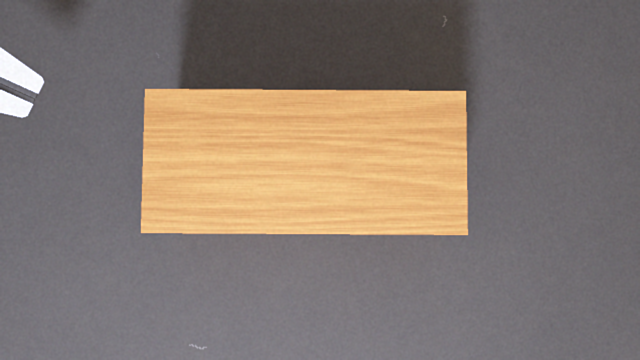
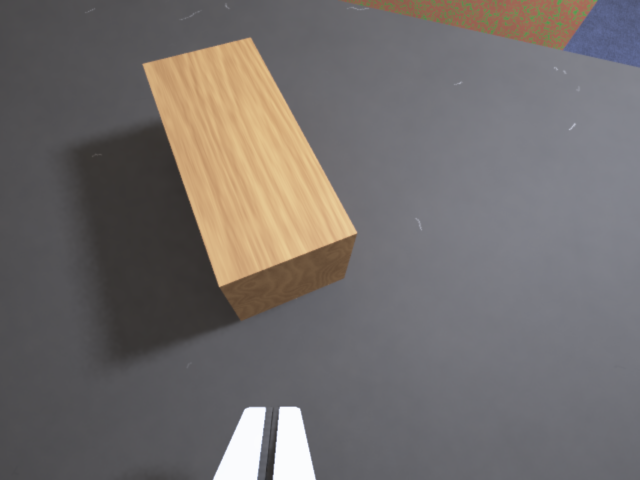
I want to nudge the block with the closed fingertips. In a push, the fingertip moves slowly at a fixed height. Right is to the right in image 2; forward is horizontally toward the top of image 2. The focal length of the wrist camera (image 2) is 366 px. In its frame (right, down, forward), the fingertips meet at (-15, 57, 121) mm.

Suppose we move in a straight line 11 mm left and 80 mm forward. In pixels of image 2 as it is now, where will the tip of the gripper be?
(258, 203)

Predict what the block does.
It slides along with almost no turn.
